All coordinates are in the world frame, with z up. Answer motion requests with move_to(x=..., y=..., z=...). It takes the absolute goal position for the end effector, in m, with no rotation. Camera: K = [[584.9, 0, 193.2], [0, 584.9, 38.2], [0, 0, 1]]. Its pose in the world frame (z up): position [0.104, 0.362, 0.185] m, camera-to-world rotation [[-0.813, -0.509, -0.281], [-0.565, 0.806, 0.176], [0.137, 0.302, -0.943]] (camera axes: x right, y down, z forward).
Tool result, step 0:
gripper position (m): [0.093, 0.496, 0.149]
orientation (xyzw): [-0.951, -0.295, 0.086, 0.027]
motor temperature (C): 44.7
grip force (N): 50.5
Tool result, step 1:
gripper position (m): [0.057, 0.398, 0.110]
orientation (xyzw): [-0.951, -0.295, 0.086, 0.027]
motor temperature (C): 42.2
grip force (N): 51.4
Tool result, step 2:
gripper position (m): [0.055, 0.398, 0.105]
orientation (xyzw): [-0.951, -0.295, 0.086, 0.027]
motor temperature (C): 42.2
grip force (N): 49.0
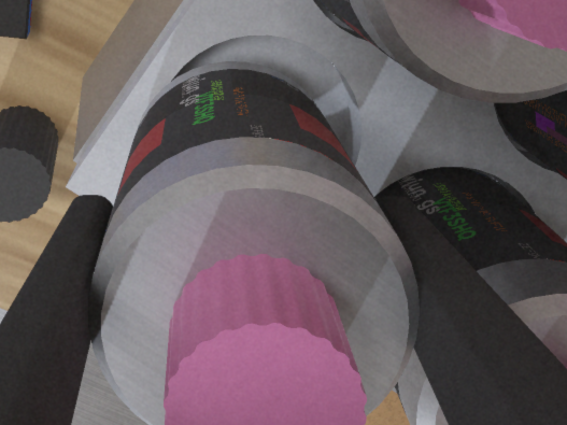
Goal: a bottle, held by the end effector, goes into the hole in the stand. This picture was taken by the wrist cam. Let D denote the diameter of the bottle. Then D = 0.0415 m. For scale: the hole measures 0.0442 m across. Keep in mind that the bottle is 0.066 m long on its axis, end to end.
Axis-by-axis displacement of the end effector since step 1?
[-0.002, 0.000, -0.005]

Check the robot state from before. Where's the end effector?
[0.055, 0.398, 0.105]

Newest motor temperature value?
42.2 C
